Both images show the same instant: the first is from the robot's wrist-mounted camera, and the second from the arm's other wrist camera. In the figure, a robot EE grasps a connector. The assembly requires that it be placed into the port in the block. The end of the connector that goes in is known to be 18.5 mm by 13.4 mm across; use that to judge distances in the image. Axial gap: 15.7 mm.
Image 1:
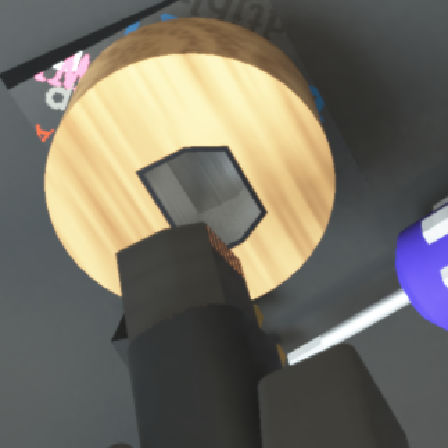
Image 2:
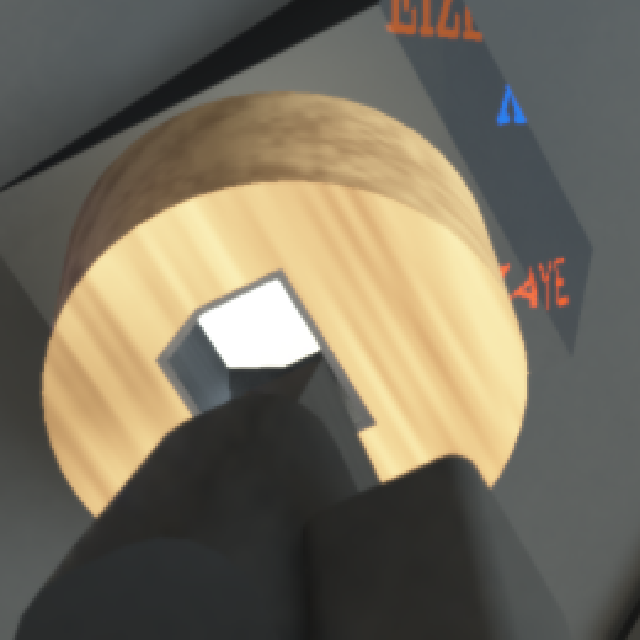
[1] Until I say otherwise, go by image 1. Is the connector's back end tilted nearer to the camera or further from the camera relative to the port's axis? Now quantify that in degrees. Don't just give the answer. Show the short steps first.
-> If it were straight, the connector would be seen about 35° from end-on
It's seen about 57° from end-on
Its back end leans 57 - 35 = 22° further from the camera, so its tip points nearer to the camera
Answer: 22° further
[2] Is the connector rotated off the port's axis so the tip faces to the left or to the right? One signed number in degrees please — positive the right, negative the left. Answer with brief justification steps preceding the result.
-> Tip at (183, 259)
20 mm back along its center line: (212, 386)
If it were straight, that would be at (178, 351)
The difference has a component of 35.6 px to the right
At about 7.65 px/mm, that's 35.6 / 7.65 = 4.7 mm
Its back end leans asin(4.7 / 20) = 14° that way, so its tip points to the left
Answer: -14
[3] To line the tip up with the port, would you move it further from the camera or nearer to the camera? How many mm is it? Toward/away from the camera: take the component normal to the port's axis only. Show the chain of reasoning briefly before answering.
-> Image 1: tip at (183, 259), port at (206, 199)
Image 2: tip at (302, 482), port at (259, 380)
Let g be the gap along the axis, d the offset away from image 1's camera, and s the offset to the right in image 1
s ≈ -3.4 mm
In image 1 it looks 8.8 mm out along the axis: 0.51 g + 0.86 d + 0.02 s = 8.8
In image 2 it looks 8.9 mm out along the axis: 0.61 g - 0.79 d - 0.06 s = 8.9
Solving: g = 15.6 mm, d = 1.1 mm
Answer: 1.1 mm nearer
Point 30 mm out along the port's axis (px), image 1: (205, 315)
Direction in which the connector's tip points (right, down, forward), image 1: [-0.24, -0.63, 0.74]
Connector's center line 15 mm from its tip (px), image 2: (272, 547)
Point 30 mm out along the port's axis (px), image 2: (270, 619)
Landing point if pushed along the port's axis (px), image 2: (293, 372)
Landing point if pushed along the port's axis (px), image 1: (186, 205)
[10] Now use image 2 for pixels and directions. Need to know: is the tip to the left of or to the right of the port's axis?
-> Right
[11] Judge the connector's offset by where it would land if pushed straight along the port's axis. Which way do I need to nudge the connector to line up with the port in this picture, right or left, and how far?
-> Left, 3.5 mm
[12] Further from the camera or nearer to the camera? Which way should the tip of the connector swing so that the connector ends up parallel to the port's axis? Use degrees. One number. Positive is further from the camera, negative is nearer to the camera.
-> -23
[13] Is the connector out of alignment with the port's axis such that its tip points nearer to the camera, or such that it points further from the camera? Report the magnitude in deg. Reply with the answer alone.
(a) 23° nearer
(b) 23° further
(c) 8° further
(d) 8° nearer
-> b
